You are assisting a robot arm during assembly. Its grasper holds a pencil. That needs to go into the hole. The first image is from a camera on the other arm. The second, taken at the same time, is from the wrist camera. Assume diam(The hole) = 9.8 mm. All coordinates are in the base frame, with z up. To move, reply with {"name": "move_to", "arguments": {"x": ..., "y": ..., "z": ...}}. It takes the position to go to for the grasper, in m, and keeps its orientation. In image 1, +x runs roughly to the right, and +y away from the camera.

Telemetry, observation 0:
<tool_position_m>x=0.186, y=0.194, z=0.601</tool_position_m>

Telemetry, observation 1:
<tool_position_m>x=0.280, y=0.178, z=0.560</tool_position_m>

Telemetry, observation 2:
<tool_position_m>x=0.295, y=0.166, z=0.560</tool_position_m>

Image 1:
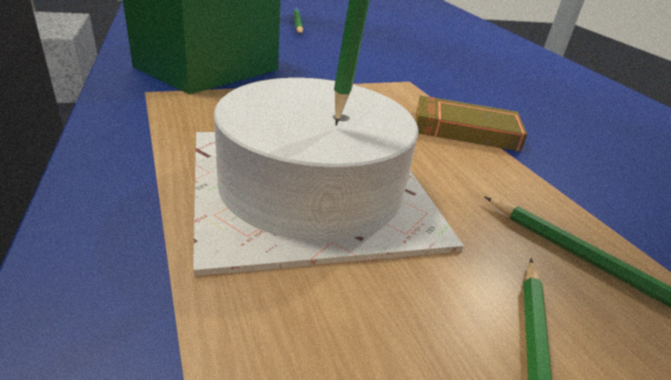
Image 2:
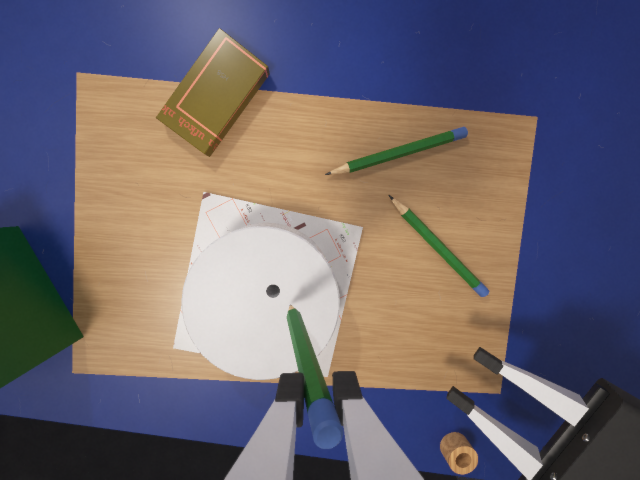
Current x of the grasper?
0.295 m
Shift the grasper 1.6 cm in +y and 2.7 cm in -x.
{"name": "move_to", "arguments": {"x": 0.268, "y": 0.182, "z": 0.560}}
